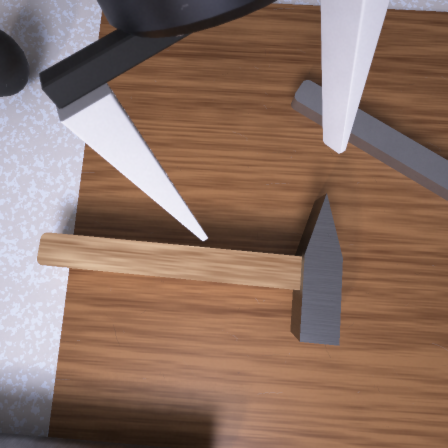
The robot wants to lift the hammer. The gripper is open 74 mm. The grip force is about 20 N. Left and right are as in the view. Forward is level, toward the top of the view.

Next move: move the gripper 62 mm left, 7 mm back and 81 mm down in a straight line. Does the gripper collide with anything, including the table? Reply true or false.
true
